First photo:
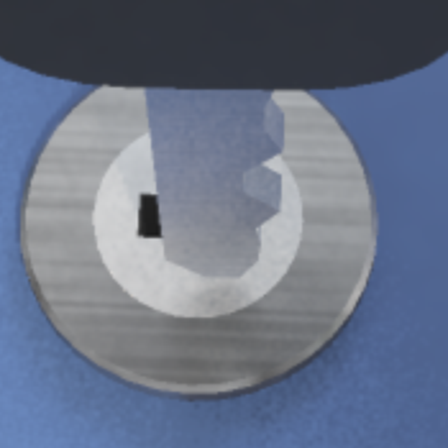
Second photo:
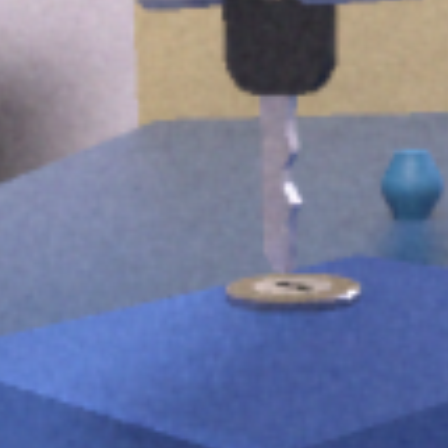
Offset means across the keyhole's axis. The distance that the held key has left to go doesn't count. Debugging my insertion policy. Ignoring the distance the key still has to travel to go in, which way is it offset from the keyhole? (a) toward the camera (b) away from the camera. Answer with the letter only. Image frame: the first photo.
a
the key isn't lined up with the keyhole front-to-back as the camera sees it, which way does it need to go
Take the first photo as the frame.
back, away from the camera
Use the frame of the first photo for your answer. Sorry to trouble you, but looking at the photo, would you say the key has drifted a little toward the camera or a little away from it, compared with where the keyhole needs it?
toward
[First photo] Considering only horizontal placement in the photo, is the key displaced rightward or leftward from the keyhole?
It's displaced rightward.
